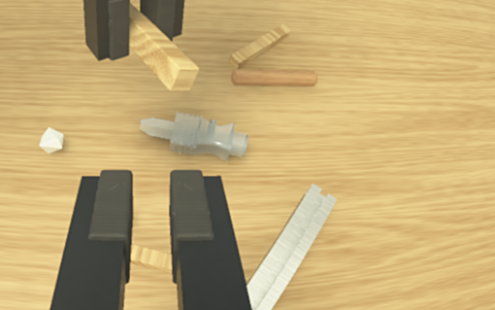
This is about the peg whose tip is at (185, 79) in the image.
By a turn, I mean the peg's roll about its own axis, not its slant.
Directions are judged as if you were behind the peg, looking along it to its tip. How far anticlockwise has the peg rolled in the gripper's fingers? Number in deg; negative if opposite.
+22
